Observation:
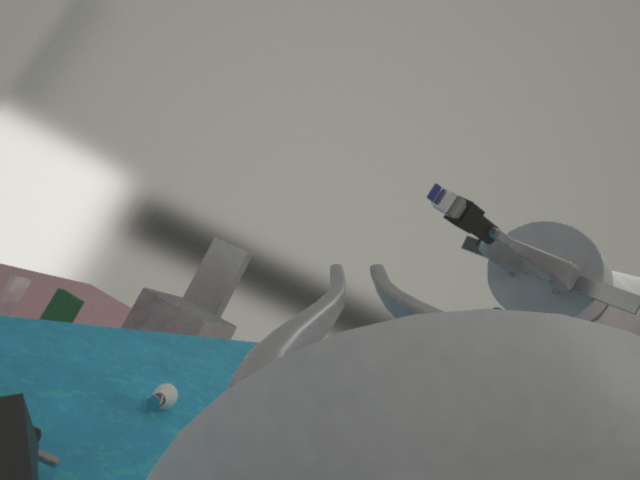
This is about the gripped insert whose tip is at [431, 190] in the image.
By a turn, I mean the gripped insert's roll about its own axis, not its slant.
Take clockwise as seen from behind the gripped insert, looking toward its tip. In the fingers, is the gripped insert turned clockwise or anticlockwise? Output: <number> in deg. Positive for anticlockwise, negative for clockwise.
+10
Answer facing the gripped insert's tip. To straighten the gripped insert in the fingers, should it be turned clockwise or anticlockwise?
anticlockwise
